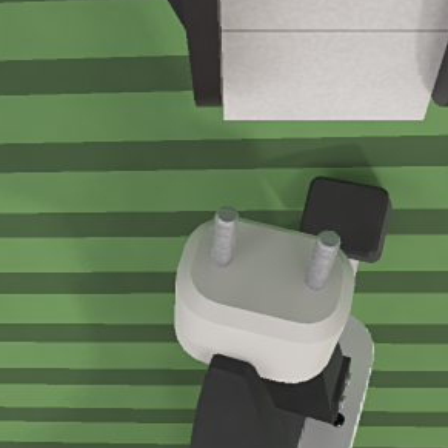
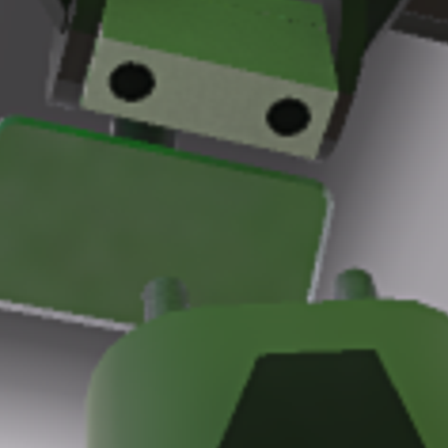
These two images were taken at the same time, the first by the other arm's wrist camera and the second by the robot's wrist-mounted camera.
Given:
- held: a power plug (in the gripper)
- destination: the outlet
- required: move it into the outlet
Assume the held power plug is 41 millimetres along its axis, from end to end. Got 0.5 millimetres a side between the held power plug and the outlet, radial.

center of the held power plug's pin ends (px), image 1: (278, 226)
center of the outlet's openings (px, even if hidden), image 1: (321, 95)
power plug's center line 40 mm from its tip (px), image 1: (255, 324)
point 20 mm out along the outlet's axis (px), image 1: (311, 176)
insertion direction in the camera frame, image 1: [0.00, -0.51, -0.86]
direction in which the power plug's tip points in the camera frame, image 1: [0.09, -0.52, -0.85]
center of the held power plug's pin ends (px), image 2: (259, 286)
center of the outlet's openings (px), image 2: (211, 100)
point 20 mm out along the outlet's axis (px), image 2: (214, 191)
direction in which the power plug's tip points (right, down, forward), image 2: [-0.20, -0.47, 0.86]
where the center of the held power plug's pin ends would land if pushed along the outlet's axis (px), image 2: (247, 126)
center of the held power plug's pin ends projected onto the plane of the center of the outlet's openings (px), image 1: (287, 107)
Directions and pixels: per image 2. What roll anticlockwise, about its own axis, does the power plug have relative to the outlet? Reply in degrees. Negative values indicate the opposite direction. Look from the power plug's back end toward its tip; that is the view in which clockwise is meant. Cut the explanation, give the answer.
+12.9
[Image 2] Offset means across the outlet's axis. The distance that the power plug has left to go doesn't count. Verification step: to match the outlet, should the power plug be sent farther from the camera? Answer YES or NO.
NO
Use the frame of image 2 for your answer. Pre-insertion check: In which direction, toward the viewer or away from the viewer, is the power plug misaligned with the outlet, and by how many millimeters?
Away from the viewer, 4 mm
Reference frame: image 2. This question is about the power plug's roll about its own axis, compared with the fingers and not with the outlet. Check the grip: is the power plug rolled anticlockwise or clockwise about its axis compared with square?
clockwise
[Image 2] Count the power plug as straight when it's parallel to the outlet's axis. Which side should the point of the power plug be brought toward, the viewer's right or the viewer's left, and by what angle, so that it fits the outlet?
The viewer's right, 4.4°
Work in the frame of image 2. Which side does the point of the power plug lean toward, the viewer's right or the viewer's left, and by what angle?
The viewer's left, 4.4°
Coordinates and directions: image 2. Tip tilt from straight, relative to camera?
2.6° toward the camera.
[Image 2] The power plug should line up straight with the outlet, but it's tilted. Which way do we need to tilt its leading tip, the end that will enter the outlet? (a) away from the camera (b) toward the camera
a
